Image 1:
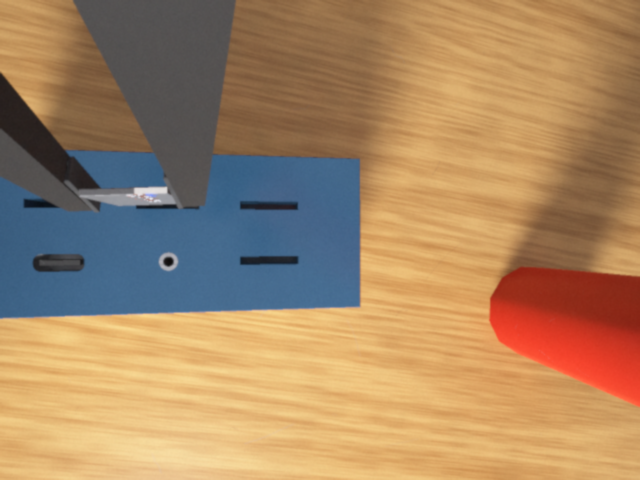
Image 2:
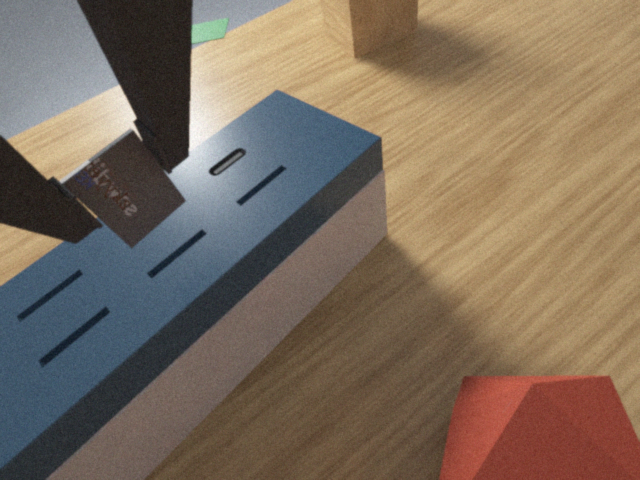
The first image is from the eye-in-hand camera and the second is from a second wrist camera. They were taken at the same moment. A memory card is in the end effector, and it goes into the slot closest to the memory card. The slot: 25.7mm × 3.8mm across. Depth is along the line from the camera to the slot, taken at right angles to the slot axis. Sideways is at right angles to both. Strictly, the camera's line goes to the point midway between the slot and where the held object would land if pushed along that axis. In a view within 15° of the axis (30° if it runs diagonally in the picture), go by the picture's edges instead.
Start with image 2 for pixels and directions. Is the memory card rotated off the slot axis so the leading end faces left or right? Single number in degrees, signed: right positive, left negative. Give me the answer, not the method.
+2
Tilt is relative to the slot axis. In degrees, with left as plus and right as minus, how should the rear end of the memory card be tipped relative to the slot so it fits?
-2°
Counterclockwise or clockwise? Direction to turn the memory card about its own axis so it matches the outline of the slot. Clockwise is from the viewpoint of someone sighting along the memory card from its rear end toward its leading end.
clockwise
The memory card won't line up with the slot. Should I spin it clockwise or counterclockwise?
Spin it 3° clockwise.
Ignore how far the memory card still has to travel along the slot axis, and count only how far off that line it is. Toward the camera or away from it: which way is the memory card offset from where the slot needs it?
Away
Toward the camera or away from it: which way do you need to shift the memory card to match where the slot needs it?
Toward
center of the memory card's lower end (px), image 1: (152,201)
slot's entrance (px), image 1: (168,204)
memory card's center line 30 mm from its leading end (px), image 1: (126,192)
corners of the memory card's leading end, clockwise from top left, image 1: (118,200), (185,197), (186,203), (118,205)
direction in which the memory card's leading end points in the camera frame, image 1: [-0.18, -0.01, 0.98]
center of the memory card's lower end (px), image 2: (158,223)
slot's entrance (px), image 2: (177,253)
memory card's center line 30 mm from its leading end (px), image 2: (101,159)
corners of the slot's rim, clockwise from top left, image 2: (146,273), (201,228), (207,233), (151,279)
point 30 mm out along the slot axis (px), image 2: (134,200)
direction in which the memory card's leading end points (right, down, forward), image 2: [0.20, 0.56, 0.80]
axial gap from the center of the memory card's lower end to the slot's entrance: 16 mm
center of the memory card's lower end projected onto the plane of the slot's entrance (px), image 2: (180,249)
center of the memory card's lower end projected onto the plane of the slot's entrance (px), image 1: (164,205)
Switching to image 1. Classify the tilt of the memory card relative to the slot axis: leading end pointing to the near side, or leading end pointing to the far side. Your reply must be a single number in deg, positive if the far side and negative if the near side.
+2
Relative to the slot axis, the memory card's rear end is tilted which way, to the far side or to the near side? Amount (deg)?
near side, 2 deg
